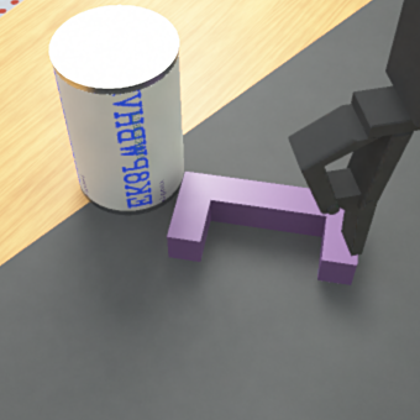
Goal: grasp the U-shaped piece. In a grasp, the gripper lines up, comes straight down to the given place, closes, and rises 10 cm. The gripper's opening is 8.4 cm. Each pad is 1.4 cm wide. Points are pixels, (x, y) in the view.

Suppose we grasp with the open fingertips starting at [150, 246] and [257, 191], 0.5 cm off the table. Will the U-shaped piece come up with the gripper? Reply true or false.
false
